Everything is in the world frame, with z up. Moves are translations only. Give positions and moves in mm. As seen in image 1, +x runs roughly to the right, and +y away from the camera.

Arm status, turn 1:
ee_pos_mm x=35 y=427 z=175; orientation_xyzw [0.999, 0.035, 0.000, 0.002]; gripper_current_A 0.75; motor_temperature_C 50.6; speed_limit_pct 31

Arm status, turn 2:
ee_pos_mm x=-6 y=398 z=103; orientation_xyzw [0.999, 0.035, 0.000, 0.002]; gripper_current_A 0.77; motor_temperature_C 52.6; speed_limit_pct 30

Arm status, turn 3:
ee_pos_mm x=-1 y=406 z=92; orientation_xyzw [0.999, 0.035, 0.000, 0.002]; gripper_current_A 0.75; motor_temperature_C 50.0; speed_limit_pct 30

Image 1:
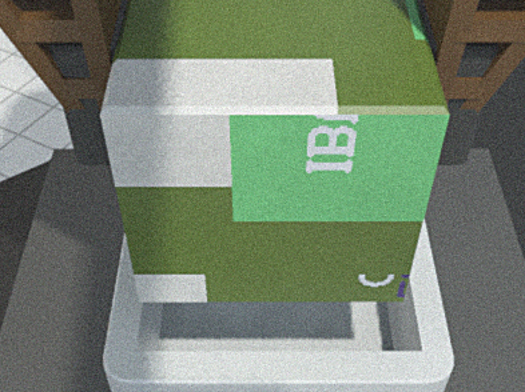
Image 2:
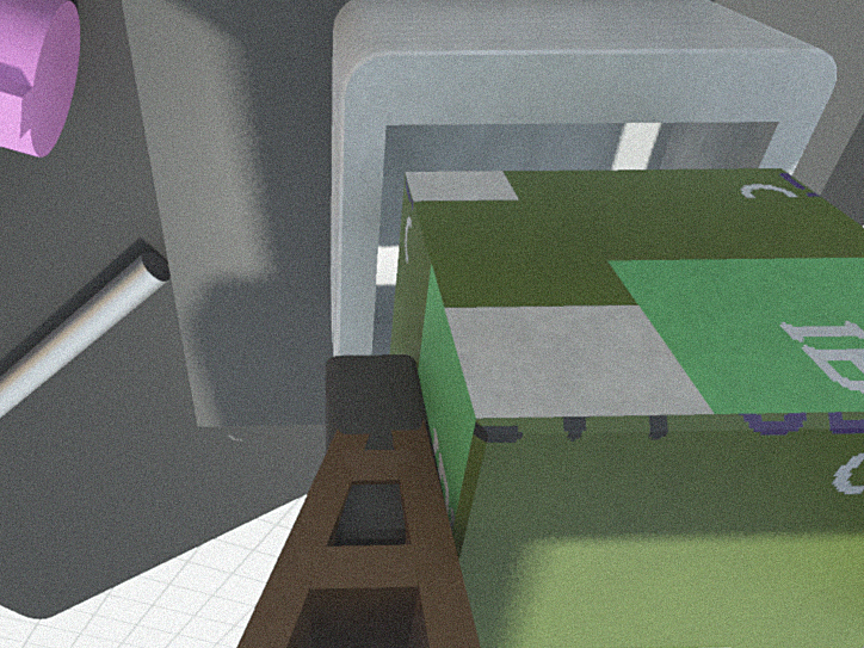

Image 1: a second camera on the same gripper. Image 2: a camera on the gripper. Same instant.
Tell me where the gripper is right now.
x=-1 y=406 z=92

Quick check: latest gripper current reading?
0.75 A
